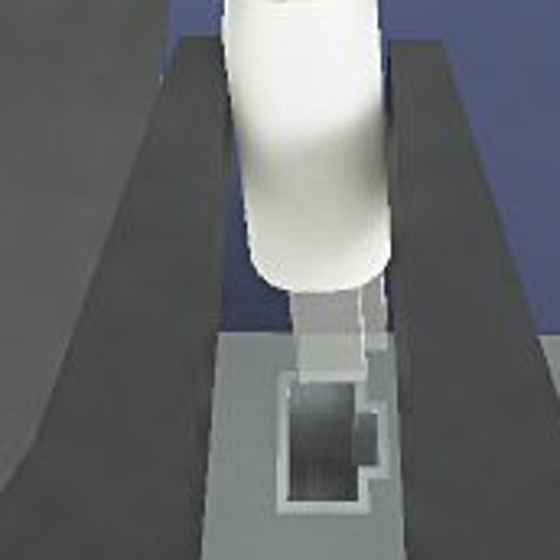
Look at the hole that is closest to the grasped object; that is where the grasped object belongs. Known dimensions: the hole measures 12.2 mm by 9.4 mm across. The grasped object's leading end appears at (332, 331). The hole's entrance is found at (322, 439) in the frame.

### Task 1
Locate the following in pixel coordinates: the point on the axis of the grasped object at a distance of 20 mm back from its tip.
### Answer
(318, 187)
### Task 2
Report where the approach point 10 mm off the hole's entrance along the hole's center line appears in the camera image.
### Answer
(324, 384)
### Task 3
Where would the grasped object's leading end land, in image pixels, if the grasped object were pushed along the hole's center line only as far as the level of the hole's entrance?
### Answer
(330, 408)
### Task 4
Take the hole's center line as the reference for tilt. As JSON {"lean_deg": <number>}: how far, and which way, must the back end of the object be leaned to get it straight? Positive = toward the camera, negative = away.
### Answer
{"lean_deg": 6}
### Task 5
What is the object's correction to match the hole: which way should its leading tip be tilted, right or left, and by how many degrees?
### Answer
Left, 5 degrees
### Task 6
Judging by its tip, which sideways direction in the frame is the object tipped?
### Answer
Right
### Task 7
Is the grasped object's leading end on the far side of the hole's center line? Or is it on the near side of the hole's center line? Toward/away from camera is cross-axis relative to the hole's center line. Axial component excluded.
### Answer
Far side
